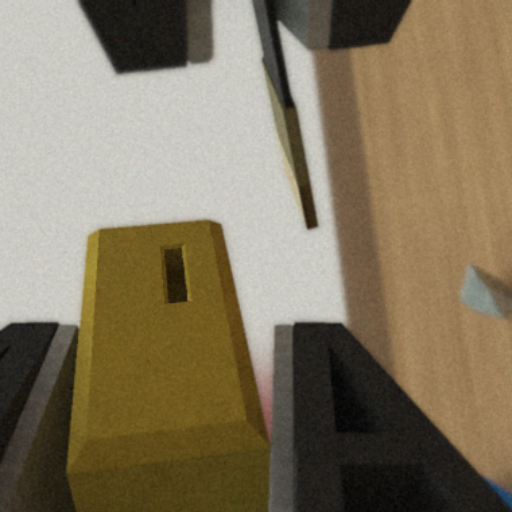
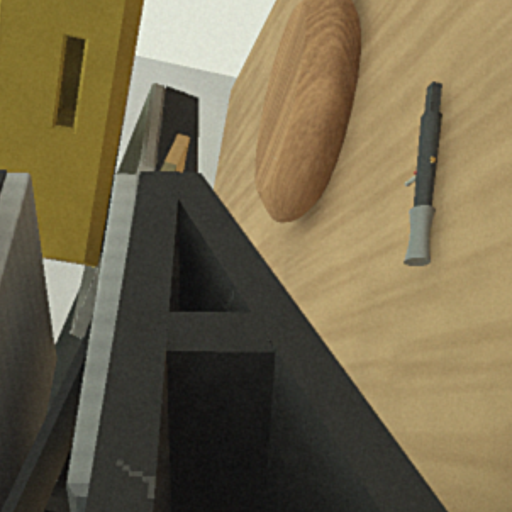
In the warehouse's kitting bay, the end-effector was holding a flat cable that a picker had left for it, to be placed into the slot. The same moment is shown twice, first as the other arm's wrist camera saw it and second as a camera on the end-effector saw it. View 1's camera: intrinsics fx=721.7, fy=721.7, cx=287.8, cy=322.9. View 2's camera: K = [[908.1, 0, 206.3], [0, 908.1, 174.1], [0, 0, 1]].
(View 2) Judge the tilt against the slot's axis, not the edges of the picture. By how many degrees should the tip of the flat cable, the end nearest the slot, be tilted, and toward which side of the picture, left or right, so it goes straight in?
11.3° to the left
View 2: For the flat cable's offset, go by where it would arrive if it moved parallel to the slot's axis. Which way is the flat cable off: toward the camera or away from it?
Away from the camera, 3 mm.
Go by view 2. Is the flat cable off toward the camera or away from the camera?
away from the camera
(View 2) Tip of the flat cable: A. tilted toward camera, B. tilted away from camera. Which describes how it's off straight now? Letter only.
A
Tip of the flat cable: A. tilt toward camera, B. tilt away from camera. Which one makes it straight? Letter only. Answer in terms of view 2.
B
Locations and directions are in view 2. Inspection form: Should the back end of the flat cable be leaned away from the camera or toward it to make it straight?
The back end should be leaned 7.7° toward the camera.
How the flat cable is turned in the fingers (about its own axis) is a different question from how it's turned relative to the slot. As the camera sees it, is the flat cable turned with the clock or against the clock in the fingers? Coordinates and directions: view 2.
with
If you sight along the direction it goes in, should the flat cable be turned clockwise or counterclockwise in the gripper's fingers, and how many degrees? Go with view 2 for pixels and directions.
Counterclockwise, 9.5 degrees
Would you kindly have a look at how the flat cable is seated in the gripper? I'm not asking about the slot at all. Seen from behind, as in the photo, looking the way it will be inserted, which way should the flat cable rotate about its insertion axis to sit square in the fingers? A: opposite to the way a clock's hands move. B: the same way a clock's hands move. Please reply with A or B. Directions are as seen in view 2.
A
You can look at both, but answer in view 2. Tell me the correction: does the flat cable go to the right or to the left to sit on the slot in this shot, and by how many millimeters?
To the left, 10 millimeters
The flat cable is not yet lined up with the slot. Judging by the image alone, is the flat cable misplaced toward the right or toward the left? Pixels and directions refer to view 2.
Toward the right
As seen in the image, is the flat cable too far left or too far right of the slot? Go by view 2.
Too far right
